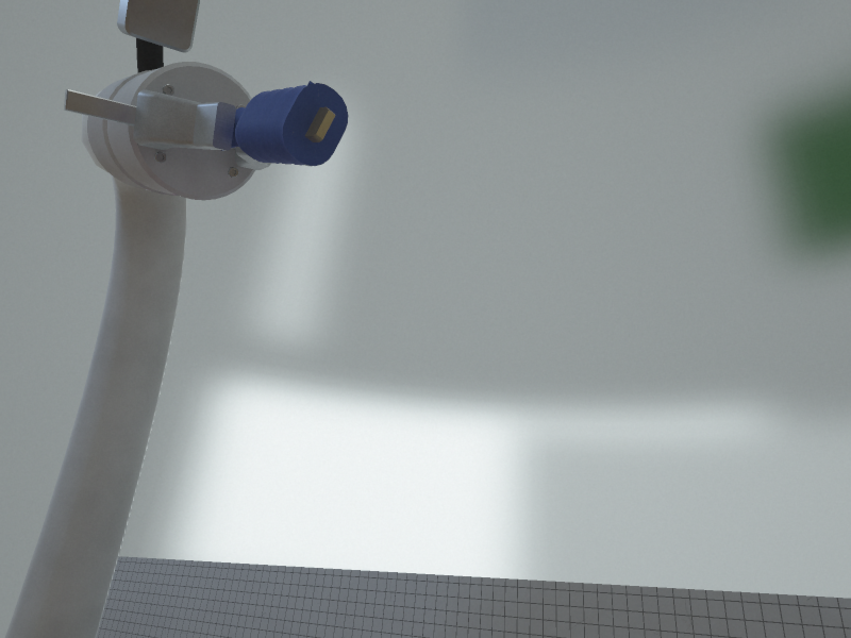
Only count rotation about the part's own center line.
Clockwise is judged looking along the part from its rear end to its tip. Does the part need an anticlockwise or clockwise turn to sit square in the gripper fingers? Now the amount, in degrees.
clockwise, 21°
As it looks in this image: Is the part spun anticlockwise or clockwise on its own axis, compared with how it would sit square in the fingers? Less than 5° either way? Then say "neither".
clockwise
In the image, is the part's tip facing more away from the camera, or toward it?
toward
